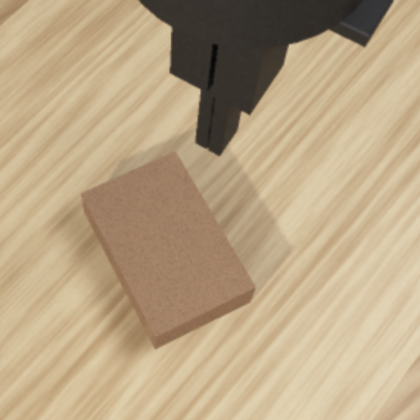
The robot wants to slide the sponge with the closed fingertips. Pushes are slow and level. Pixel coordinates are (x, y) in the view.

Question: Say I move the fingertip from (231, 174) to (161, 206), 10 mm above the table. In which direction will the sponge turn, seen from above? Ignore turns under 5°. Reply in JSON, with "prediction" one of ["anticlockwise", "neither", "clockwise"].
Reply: {"prediction": "anticlockwise"}
